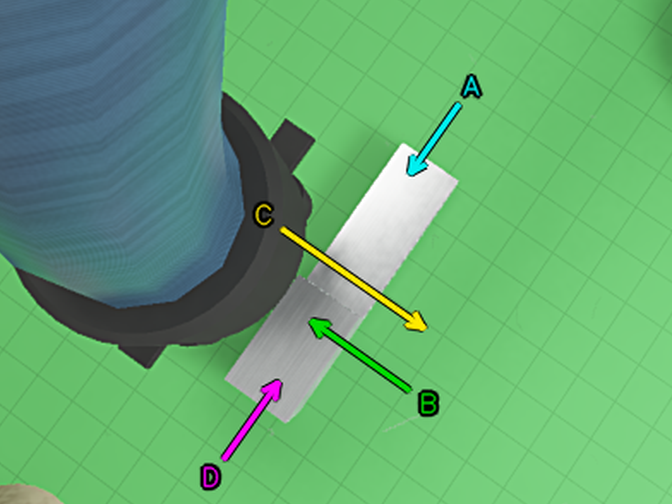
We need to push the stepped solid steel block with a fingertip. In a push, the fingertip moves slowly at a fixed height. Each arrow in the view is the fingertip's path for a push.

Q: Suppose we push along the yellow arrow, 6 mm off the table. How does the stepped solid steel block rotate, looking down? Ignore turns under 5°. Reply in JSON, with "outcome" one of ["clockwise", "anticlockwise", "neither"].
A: {"outcome": "clockwise"}
